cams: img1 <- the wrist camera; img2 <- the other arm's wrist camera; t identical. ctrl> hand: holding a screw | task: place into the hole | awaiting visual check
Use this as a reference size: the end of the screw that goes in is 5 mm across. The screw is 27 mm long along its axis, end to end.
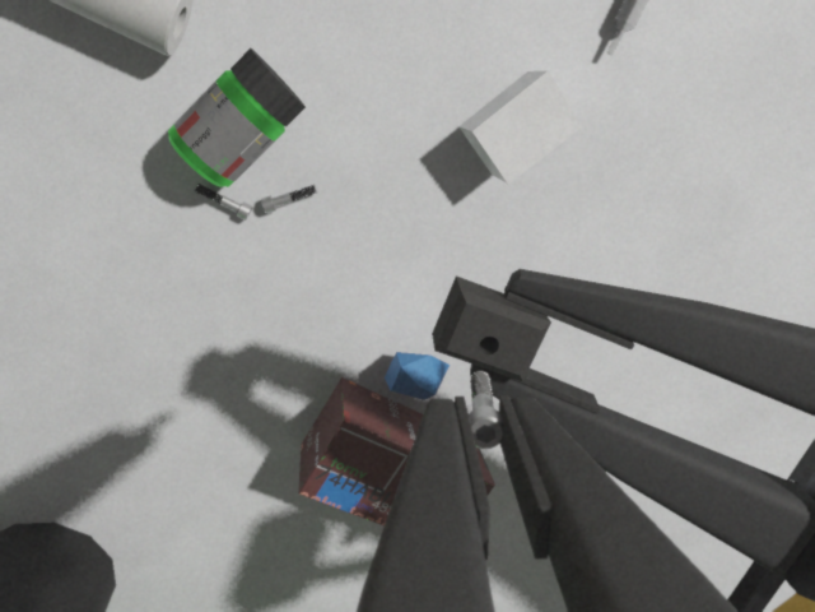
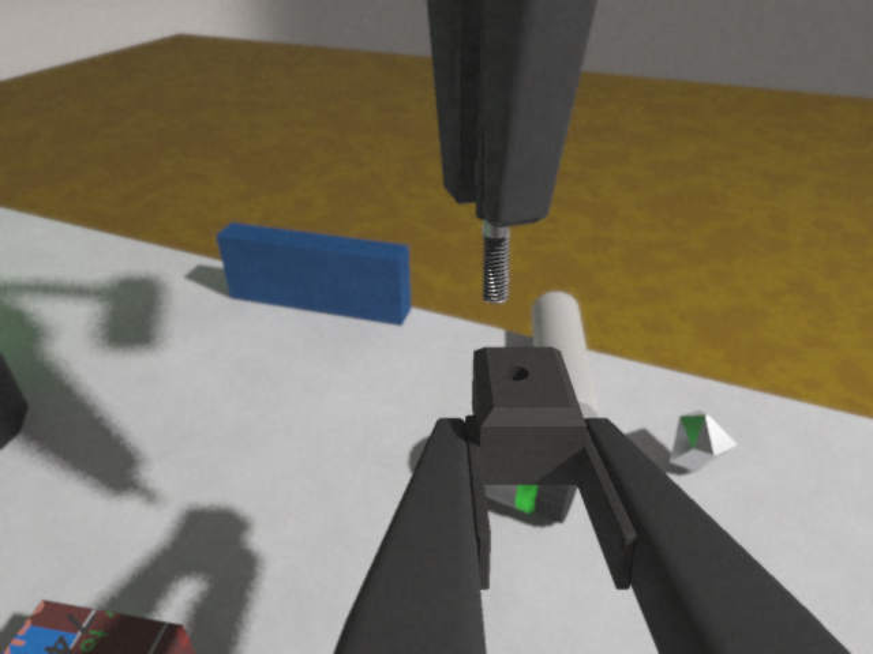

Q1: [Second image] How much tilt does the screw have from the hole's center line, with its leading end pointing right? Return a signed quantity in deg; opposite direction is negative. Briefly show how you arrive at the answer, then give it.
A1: Leading end at (495, 298)
10 mm back along its center line: (496, 248)
If it were straight, that would be at (497, 250)
The difference has a component of 1.6 px left
At about 5.42 px/mm, that's 1.6 / 5.42 = 0.3 mm
Its tail end leans asin(0.3 / 10) = 2° that way, so its leading end points right
So: 2
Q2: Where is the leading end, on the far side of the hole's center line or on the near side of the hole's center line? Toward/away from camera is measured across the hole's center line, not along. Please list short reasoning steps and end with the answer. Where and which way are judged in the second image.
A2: The second image: leading end at (495, 298), hole at (515, 373)
The first image: leading end at (480, 379), hole at (489, 345)
Let g be the gap along the axis, d the offset away from the second image's camera, and s the offset to the right in the second image
s ≈ -4.8 mm
In the second image it looks 13.9 mm out along the axis: 0.85 g + 0.53 d + 0.01 s = 13.9
In the first image it looks 7.1 mm out along the axis: 0.4 g - 0.7 d - 0.59 s = 7.1
Solving: g = 14.9 mm, d = 2.4 mm
So: Far side
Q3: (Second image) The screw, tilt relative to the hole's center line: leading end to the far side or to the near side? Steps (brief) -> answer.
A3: If it were straight, the screw would be seen about 64° from end-on
It's seen about 69° from end-on
Its tail end leans 69 - 64 = 5° to the far side, so its leading end points to the near side
So: Near side
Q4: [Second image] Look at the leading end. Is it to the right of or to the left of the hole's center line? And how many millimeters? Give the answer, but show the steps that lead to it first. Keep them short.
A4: Leading end at (495, 298), hole at (515, 373)
Gap along the axis ≈ 14.9 mm
Pushed straight in, it lands at (491, 365)
Its miss has a component of 24.0 px left
Scale that way ≈ 5.0 px/mm
Offset = 24.0 / 5.0 = 4.8 mm
So: 4.8 mm left
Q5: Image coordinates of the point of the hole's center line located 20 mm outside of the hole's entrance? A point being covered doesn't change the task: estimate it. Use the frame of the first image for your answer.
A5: (501, 377)
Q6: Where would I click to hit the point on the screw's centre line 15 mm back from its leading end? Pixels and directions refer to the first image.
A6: (483, 407)
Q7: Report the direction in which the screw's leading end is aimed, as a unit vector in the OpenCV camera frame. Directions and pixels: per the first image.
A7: [0.07, -0.30, 0.95]
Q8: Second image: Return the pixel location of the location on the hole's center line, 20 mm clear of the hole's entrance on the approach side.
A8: (521, 281)
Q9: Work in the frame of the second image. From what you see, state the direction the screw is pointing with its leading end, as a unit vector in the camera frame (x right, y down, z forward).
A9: [0.02, 0.92, 0.40]
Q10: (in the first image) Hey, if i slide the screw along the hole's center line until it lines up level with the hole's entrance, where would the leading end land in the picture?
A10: (472, 356)
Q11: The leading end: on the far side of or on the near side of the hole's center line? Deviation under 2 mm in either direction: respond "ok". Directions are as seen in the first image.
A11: ok
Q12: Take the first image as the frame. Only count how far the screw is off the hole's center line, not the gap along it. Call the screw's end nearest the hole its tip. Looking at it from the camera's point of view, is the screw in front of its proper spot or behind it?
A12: behind
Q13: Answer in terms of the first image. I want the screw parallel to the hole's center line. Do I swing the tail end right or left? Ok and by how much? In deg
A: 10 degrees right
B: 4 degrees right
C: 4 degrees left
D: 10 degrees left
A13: B
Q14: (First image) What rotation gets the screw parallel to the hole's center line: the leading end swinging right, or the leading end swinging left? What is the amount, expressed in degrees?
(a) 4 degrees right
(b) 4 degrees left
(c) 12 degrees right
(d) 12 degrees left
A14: b
